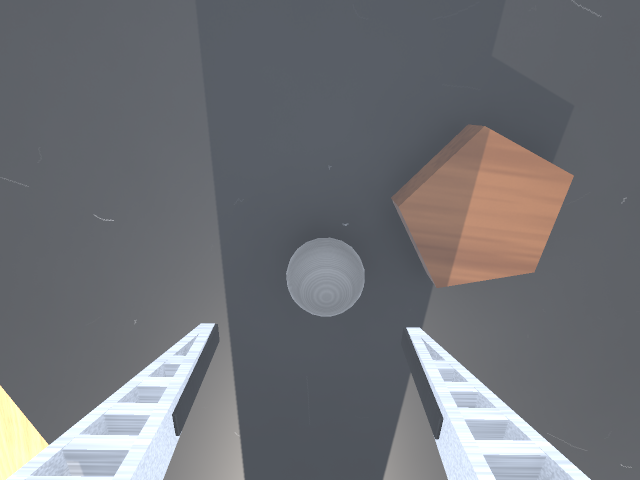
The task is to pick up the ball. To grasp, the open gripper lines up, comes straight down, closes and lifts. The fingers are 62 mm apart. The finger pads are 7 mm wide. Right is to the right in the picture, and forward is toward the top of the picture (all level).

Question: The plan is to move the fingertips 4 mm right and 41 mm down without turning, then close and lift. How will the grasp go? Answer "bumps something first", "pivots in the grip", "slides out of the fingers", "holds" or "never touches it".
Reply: holds
